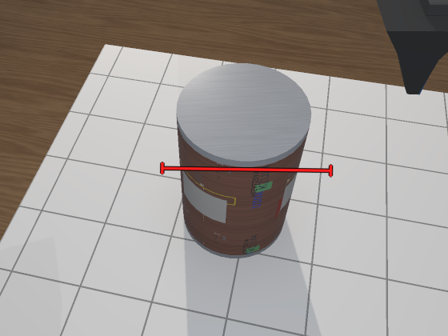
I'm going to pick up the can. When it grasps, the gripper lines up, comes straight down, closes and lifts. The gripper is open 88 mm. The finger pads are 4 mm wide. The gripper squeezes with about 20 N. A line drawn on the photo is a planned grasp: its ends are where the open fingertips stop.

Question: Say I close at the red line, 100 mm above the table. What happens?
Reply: It slips out as the fingers close.
